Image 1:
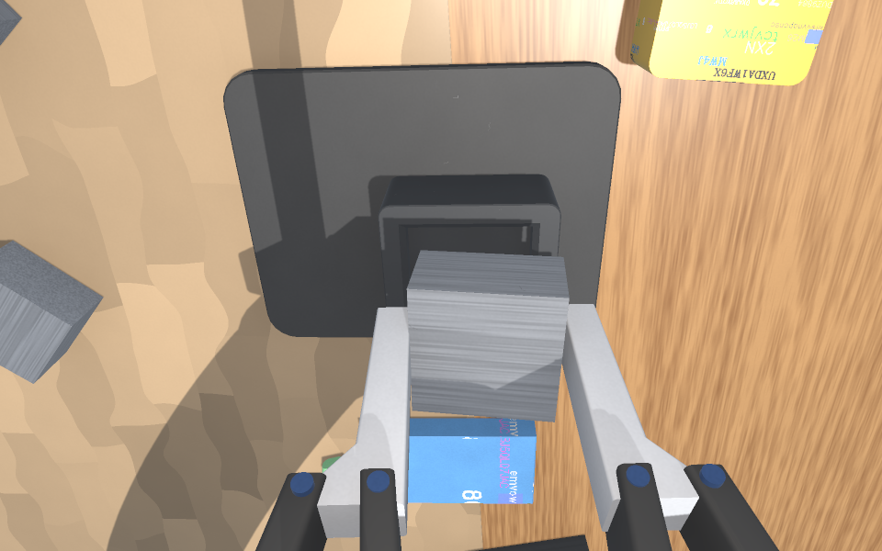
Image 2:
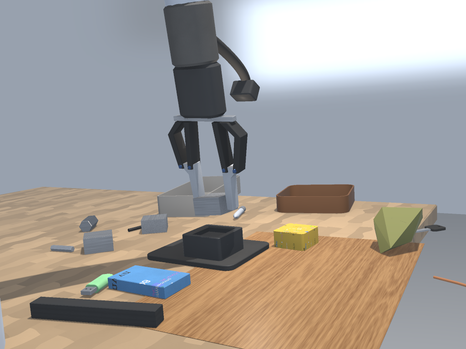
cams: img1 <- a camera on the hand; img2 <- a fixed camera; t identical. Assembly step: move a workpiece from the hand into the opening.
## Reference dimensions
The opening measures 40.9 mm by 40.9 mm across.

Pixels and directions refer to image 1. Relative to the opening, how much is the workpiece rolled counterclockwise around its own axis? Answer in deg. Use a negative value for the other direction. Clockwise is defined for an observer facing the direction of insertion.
-1

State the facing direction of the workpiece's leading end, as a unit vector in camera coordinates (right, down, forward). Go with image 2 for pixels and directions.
[0.13, 0.99, 0.08]

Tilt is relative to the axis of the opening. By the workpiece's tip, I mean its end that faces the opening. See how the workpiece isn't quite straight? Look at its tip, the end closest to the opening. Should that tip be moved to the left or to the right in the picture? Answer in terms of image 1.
Left

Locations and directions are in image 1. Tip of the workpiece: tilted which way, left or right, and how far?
5° to the right

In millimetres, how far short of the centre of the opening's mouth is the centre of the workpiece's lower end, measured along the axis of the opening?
24 mm

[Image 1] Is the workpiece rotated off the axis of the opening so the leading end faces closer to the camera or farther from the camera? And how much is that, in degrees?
Farther, 1°

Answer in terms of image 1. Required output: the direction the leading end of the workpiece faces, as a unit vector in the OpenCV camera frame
[0.13, -0.48, 0.87]

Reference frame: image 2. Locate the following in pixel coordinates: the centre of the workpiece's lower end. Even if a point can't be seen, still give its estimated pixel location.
(216, 212)

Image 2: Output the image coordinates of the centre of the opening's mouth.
(212, 230)

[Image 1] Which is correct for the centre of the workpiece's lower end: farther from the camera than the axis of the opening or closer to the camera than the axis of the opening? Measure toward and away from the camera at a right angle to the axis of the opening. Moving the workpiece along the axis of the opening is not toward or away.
Closer

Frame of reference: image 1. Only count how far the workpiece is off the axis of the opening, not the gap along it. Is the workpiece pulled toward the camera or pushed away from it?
pulled

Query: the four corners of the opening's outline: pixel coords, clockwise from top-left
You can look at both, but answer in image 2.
(190, 233), (208, 225), (234, 228), (217, 236)

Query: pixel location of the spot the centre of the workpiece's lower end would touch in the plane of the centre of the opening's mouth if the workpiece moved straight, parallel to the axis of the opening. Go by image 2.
(218, 230)

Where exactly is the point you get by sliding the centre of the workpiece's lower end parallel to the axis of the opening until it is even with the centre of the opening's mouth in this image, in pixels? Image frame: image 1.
(486, 274)

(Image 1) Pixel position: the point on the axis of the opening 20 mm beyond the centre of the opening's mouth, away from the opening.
(469, 318)

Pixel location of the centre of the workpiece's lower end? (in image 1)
(488, 313)

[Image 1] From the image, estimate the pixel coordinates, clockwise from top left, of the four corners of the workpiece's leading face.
(420, 250), (563, 257), (551, 372), (423, 363)

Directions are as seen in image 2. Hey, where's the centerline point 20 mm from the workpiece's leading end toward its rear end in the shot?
(214, 196)

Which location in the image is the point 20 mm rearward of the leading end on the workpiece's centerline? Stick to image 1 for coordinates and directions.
(484, 354)

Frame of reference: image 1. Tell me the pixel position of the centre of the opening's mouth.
(469, 285)
